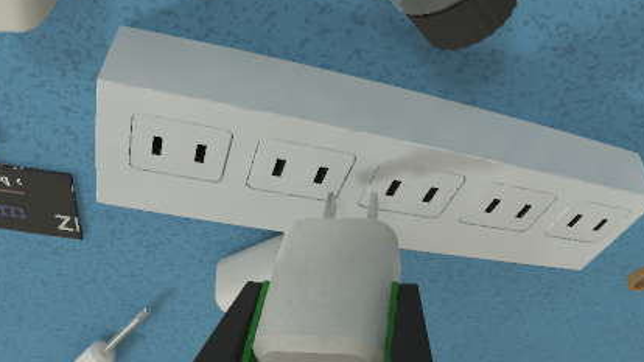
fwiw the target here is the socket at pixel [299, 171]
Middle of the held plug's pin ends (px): (354, 199)
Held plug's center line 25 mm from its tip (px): (341, 262)
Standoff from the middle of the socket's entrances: 6.0 mm
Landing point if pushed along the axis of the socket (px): (353, 183)
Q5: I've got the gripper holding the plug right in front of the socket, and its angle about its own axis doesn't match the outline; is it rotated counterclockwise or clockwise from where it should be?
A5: It's rotated 27° counterclockwise from where it should be.
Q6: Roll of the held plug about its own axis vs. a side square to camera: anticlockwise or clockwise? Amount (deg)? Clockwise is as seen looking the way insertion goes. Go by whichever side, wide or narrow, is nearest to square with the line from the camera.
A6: 17° anticlockwise
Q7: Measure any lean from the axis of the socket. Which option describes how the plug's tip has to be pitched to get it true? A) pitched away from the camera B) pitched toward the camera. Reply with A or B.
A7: B
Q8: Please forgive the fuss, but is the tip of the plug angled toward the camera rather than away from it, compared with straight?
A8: No
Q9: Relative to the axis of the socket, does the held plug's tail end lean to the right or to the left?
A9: Left
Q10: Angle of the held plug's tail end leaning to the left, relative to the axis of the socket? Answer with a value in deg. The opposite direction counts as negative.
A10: 11
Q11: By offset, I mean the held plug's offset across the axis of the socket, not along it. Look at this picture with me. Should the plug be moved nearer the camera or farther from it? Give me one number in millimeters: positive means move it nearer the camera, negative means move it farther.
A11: +6.3 mm
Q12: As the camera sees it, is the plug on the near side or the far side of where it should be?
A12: the far side
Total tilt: 15°
